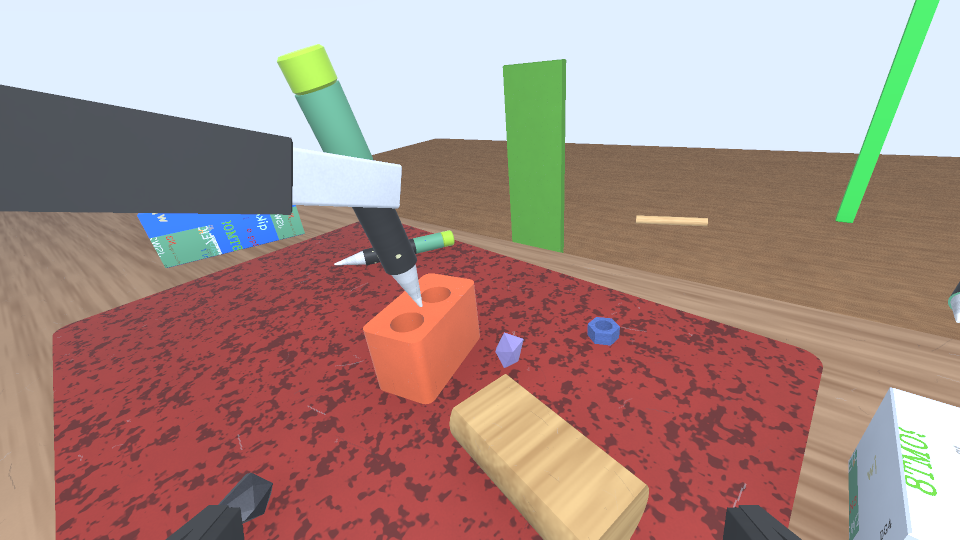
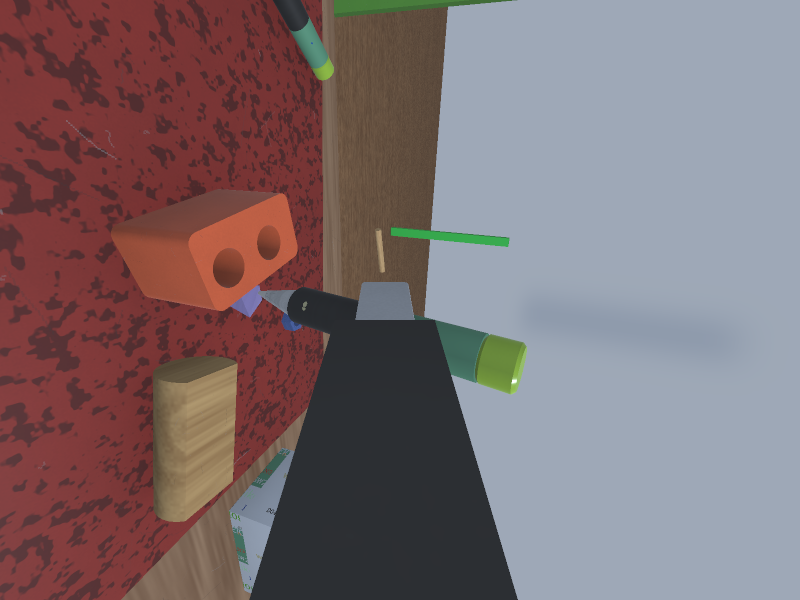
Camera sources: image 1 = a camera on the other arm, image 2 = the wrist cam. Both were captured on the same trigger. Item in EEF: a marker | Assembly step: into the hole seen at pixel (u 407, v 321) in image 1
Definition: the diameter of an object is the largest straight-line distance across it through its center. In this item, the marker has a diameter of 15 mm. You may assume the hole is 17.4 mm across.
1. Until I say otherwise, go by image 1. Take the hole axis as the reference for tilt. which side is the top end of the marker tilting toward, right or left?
left

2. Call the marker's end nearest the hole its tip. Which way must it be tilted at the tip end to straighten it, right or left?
left

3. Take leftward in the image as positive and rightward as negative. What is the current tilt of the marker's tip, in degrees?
-11°

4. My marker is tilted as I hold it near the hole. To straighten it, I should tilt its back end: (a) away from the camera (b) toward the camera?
a

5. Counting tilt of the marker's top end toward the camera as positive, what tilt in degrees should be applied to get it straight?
-7°

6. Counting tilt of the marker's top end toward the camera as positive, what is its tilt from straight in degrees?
7°

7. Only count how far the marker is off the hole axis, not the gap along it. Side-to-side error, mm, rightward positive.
8 mm

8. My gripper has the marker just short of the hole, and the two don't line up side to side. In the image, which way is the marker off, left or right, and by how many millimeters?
Right, 8 mm

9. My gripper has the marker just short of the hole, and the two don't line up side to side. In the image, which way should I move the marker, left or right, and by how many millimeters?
Left, 8 mm

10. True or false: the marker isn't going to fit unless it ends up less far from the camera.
False

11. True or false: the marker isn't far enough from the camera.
True
